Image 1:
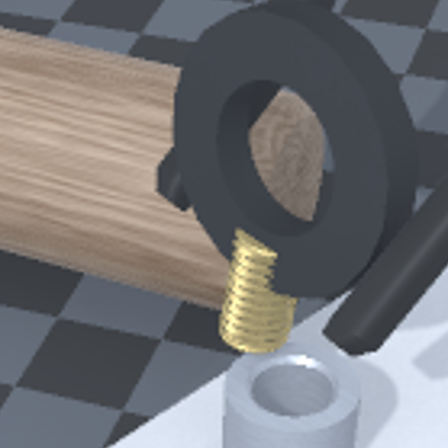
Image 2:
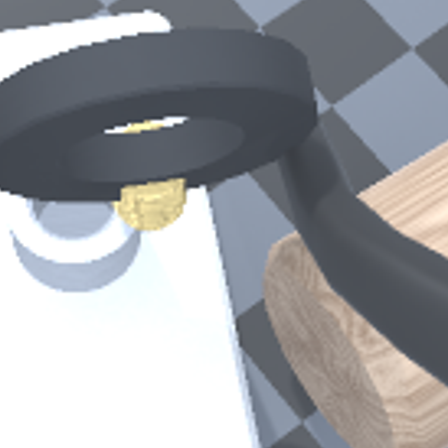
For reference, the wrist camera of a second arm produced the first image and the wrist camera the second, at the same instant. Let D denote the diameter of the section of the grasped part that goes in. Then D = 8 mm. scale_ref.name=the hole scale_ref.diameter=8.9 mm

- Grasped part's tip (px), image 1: (253, 333)
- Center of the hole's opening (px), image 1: (292, 385)
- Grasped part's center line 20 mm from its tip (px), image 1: (284, 178)
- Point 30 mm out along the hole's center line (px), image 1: (311, 149)
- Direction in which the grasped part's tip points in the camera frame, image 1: [-0.07, 0.69, 0.72]
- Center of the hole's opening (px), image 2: (73, 197)
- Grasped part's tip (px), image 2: (150, 196)
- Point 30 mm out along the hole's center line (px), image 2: (61, 60)
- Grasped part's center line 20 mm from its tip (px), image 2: (147, 137)
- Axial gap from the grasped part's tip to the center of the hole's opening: 2 mm
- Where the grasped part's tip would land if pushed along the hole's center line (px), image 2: (149, 202)
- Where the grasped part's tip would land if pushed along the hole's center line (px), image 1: (252, 344)
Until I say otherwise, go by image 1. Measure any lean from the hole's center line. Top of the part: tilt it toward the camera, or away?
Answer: Toward
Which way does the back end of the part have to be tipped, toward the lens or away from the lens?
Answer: Toward the lens
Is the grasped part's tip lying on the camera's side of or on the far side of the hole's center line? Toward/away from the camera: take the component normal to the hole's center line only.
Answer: Far side
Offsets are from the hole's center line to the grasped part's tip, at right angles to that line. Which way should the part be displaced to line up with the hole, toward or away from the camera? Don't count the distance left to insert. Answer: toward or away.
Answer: toward
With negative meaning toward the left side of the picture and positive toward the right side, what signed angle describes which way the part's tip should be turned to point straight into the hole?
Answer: +7°
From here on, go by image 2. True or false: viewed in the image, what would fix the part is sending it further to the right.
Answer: False
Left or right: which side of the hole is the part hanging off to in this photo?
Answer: right
